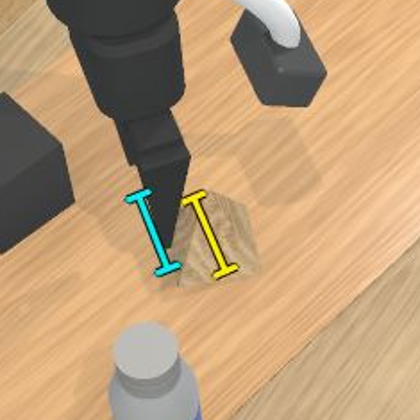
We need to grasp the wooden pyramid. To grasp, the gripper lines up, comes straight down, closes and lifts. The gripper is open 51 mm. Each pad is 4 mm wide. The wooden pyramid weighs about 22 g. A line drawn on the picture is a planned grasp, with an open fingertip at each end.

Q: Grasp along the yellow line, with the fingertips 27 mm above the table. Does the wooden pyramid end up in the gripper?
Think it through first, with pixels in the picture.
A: Open fingertips: (193, 197) and (225, 271)
Way in: clear.
The fingers overlap it by 20 mm from their tips.
Width at the pads: 22 mm
Once gripped, the pads press on it about 25° from head-on.
Weight: about 22 g
Center of mass: (211, 232), 4 mm horizontally from the middle of where it's gripped
The pads can hold that.
Answer: Yes.
